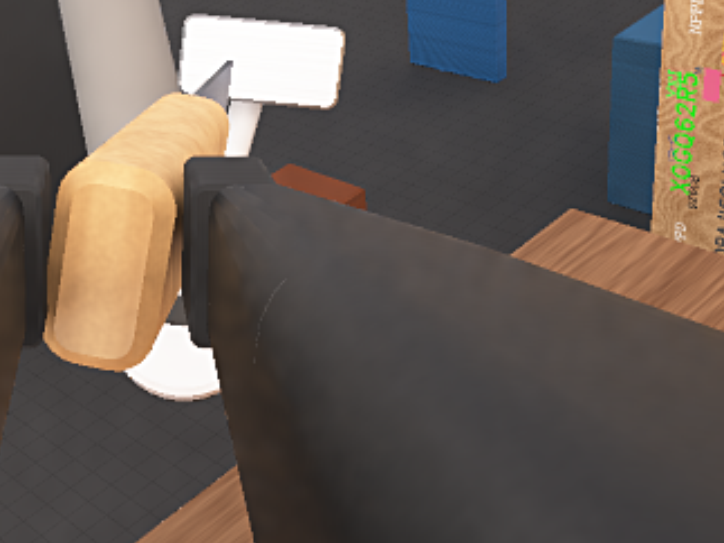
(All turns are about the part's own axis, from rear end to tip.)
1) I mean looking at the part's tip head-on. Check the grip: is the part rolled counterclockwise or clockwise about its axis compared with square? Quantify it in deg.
Counterclockwise, 9°
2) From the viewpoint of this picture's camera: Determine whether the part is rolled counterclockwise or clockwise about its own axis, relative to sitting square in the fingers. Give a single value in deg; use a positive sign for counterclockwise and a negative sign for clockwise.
-9
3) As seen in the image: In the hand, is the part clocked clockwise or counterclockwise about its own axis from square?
Clockwise
